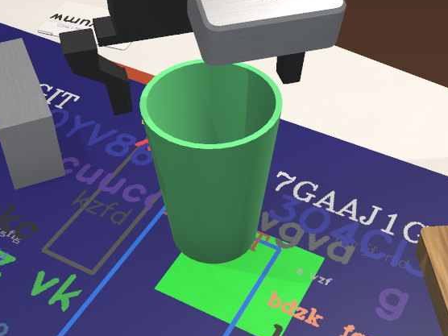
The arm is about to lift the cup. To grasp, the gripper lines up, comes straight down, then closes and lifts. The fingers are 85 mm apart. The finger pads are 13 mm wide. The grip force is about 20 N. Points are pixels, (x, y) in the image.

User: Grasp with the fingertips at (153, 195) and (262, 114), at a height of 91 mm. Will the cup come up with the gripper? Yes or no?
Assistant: No
